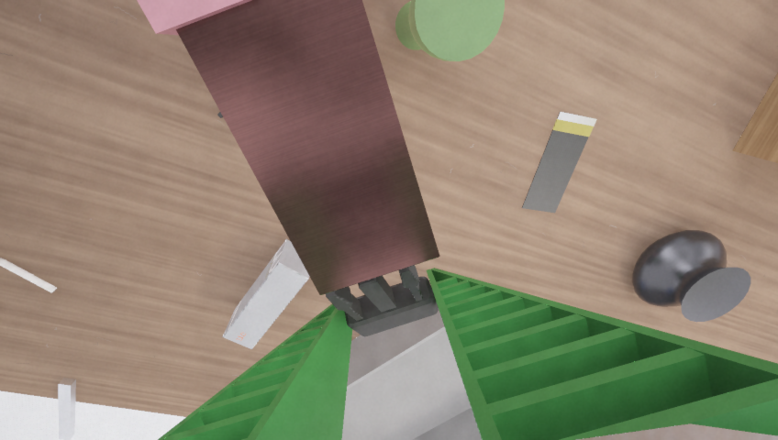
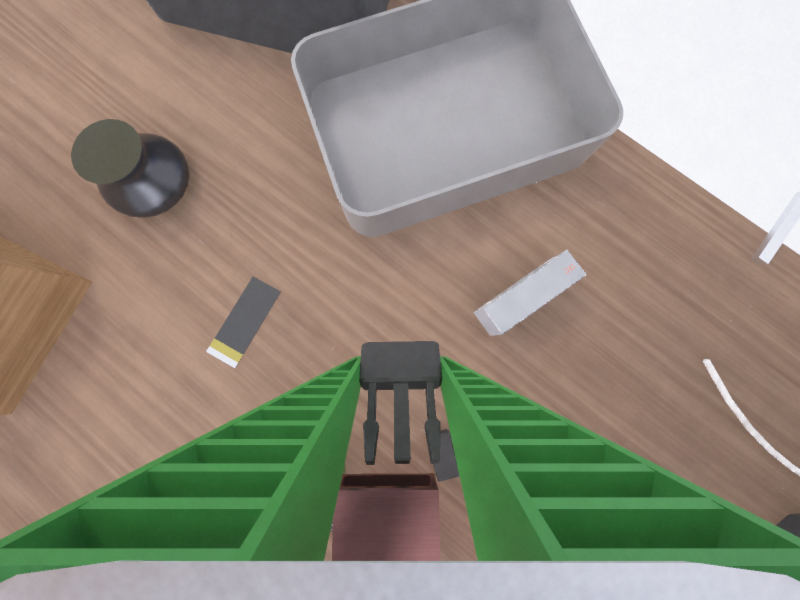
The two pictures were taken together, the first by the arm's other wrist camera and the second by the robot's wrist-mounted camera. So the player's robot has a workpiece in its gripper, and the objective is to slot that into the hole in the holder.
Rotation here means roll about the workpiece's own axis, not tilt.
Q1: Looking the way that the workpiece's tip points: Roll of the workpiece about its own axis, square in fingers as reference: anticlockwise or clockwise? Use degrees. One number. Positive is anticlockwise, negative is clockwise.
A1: 0
